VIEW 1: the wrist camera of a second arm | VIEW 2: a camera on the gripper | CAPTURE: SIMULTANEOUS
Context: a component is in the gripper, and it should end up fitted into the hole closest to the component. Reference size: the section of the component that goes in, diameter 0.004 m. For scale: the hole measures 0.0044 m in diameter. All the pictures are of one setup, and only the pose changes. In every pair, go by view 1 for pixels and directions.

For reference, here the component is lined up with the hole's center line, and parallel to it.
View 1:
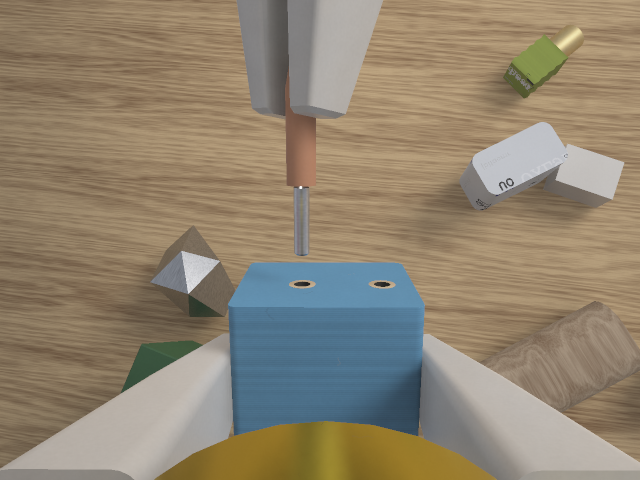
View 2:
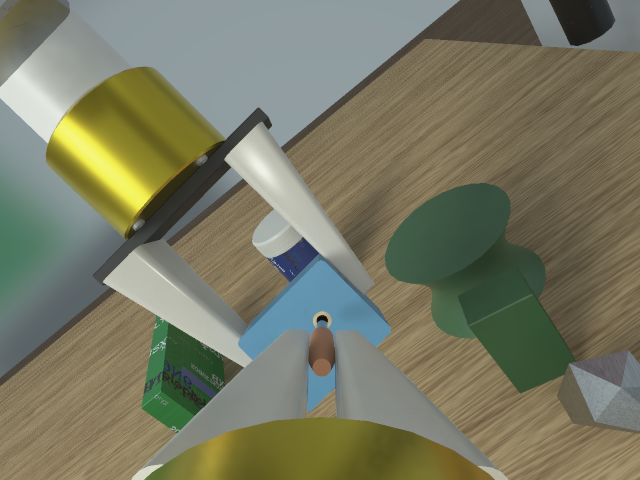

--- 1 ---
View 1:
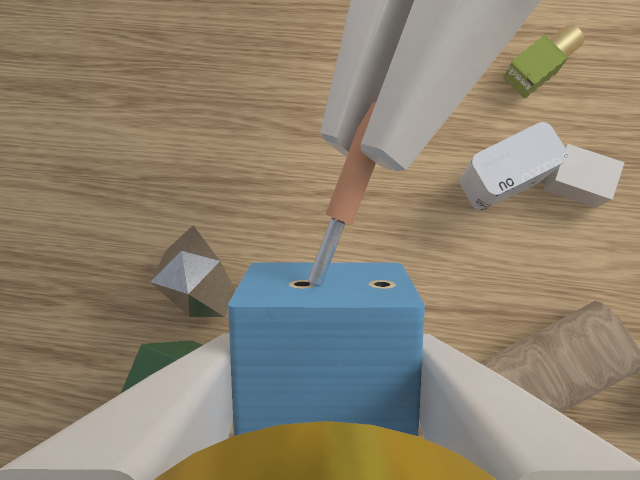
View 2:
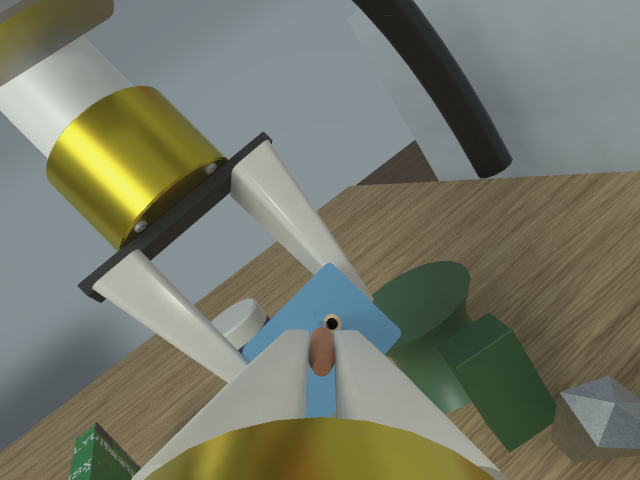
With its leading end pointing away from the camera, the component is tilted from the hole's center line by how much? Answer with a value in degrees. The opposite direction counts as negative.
-6
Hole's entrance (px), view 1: (302, 284)
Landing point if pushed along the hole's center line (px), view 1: (313, 286)
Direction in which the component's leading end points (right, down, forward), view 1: [-0.35, 0.93, 0.09]

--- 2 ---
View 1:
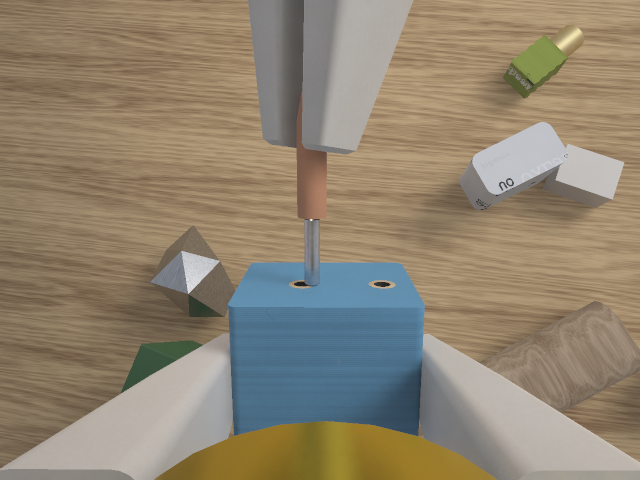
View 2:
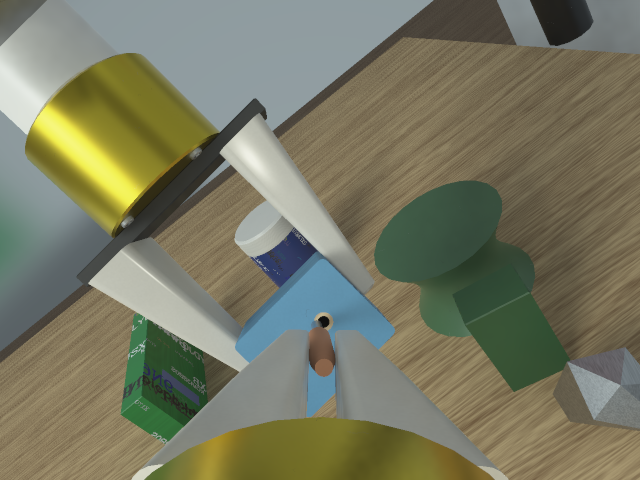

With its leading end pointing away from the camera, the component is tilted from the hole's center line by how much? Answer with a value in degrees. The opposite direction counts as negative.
0
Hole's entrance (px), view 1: (302, 284)
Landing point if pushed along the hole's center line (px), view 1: (312, 285)
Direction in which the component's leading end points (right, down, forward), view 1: [0.00, 0.98, 0.22]

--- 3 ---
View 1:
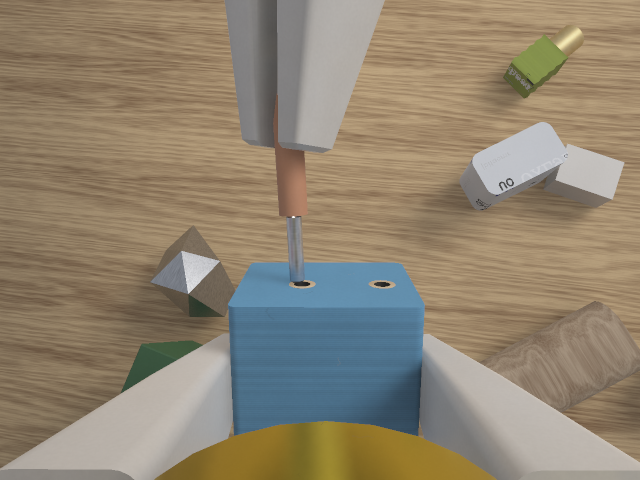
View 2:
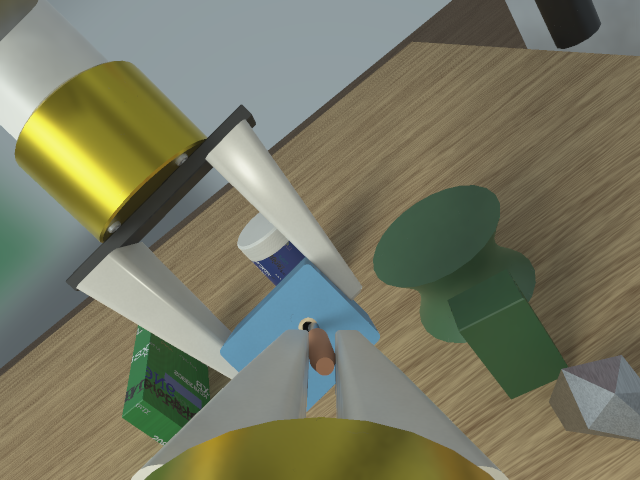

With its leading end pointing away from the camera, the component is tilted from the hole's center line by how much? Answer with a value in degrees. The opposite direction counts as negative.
-2
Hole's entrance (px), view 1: (302, 284)
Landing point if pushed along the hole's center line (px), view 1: (297, 282)
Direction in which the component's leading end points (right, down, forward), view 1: [0.05, 0.98, 0.19]
